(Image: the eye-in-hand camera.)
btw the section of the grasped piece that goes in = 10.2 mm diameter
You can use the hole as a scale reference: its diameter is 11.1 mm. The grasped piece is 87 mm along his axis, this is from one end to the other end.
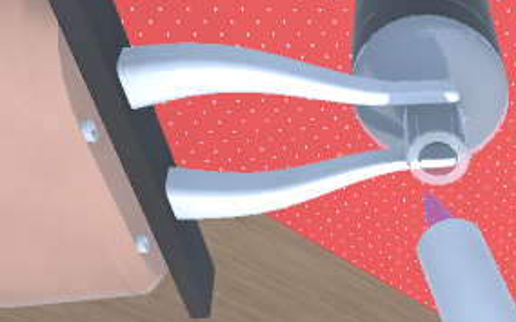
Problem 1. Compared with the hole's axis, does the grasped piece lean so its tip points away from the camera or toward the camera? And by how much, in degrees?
0 deg
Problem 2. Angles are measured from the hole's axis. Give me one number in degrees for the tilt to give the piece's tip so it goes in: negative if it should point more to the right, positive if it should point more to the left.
-12°
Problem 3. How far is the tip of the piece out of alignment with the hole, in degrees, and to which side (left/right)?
12 degrees, left
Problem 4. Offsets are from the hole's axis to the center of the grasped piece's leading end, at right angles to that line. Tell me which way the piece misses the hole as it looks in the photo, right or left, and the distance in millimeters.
Left, 3.4 millimeters
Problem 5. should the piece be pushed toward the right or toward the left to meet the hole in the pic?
toward the right
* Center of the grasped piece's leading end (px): (428, 195)
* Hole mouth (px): (438, 159)
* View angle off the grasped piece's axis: 38 deg
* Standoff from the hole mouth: 17.7 mm
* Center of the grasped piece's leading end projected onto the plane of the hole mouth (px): (425, 156)
